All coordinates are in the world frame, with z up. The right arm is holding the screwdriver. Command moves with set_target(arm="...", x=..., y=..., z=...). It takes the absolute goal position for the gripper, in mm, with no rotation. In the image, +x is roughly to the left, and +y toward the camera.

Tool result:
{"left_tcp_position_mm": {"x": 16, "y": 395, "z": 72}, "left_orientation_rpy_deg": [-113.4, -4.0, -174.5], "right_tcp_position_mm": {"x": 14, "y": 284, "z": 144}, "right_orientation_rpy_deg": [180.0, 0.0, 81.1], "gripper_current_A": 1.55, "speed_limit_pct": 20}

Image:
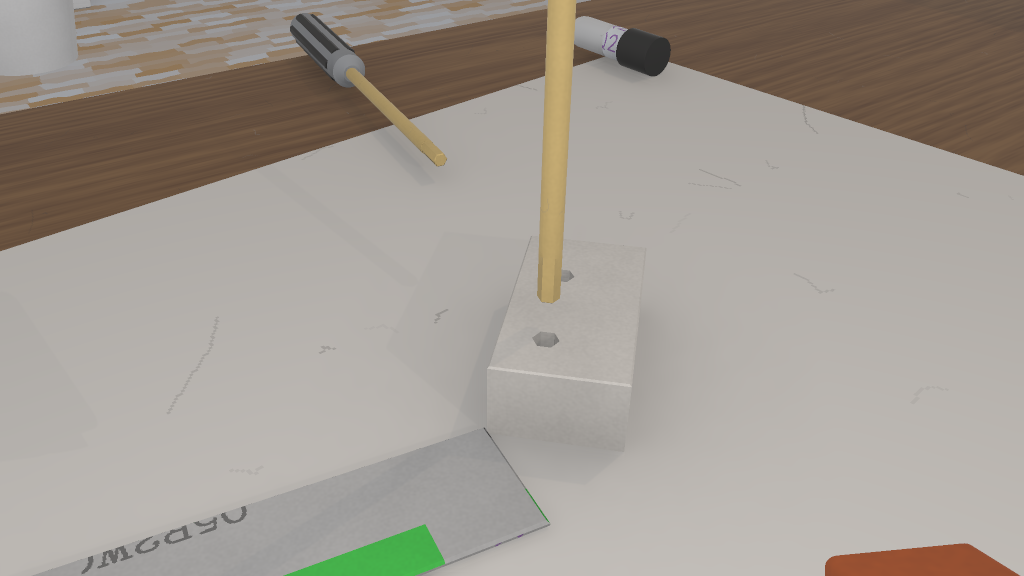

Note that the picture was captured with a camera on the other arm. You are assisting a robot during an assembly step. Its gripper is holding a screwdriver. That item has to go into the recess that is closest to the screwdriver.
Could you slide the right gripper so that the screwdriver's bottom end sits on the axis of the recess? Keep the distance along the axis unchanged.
set_target(arm="right", x=14, y=289, z=144)
